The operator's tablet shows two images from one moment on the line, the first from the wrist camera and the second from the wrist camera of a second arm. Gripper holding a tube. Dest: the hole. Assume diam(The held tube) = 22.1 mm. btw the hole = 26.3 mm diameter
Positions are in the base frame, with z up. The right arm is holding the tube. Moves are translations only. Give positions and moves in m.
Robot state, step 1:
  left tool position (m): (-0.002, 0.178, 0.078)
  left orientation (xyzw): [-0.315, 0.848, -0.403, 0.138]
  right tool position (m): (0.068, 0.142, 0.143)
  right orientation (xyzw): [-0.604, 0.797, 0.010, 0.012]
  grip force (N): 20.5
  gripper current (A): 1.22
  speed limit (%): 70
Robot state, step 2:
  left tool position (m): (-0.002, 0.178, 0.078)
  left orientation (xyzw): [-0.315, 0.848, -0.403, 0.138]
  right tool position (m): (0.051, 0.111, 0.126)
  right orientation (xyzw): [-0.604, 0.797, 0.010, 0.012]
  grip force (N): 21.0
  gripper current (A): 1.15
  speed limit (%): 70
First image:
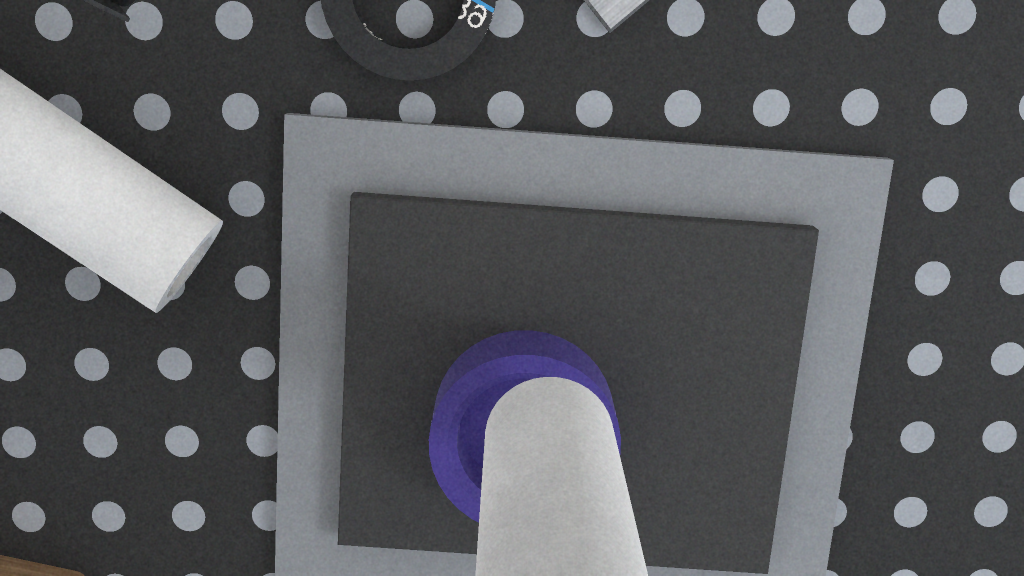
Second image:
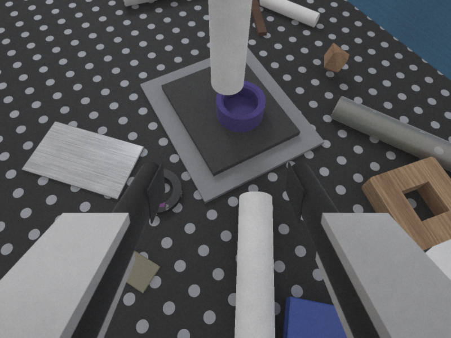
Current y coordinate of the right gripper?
0.111
